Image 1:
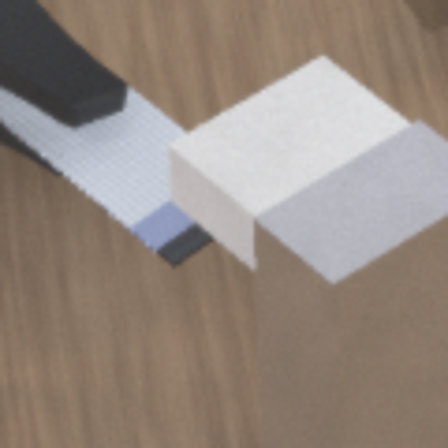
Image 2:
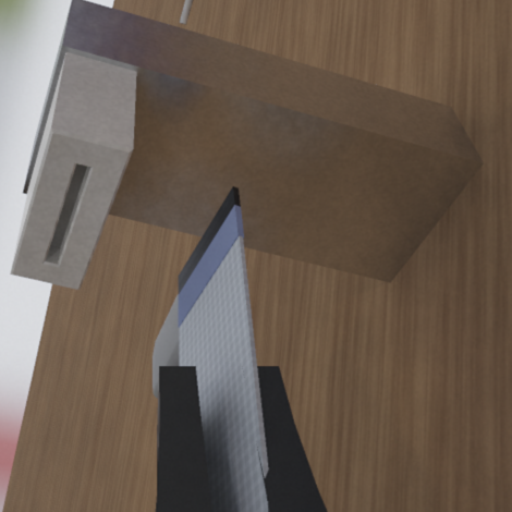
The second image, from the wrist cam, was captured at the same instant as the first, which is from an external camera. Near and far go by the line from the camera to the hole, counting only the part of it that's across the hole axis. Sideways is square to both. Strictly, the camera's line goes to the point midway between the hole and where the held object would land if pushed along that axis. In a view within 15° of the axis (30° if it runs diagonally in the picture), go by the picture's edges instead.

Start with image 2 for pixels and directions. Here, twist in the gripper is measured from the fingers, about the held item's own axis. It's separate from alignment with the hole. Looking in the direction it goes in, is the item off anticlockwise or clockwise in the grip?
clockwise
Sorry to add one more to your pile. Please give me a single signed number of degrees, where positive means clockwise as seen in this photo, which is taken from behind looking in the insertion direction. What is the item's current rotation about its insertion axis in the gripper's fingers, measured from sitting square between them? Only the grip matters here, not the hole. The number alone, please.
21
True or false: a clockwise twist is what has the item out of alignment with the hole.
True
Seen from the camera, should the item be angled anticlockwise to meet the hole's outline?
Yes
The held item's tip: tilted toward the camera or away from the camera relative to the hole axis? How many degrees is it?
away, 2 degrees
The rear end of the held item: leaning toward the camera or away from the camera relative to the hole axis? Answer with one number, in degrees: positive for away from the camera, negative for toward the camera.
-2
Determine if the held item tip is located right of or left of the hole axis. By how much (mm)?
right, 20.0 mm
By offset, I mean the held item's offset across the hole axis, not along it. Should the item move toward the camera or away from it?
toward
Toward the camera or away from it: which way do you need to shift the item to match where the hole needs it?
Toward
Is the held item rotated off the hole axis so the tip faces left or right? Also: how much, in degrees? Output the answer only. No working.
right, 1 degree
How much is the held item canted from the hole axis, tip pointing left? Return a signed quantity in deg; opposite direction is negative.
-1
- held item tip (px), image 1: x=221, y=233
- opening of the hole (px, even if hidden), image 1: x=245, y=126
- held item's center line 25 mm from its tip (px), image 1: x=113, y=143
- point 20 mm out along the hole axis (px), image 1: x=159, y=56
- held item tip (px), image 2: x=206, y=234
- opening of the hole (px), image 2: x=66, y=218
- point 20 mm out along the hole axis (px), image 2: x=50, y=329
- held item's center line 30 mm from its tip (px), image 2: x=215, y=416
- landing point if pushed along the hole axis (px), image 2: x=206, y=228
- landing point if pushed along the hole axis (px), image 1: x=226, y=237
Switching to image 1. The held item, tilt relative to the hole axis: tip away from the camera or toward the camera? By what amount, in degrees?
away, 2 degrees
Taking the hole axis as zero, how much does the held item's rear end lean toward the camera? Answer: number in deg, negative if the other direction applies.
2
